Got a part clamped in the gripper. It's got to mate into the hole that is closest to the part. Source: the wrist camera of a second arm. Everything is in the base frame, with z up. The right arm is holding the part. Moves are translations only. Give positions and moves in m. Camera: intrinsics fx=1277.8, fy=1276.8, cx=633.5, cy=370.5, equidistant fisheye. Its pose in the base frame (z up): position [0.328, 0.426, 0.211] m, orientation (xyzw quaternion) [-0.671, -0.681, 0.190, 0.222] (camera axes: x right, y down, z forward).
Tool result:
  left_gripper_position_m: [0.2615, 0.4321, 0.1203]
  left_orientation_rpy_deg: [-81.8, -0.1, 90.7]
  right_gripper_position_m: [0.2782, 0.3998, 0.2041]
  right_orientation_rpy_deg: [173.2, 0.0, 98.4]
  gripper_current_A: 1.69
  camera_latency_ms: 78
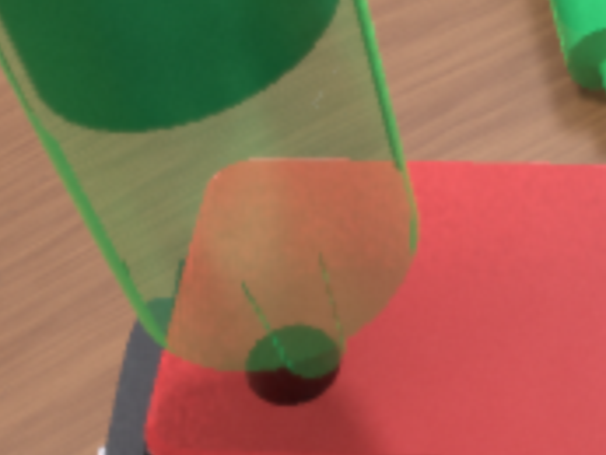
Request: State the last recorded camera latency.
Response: 78 ms
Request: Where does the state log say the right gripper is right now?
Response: [0.2782, 0.3998, 0.2041]
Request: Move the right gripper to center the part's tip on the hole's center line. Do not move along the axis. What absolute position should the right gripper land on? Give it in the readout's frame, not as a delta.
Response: [0.2792, 0.3982, 0.2041]
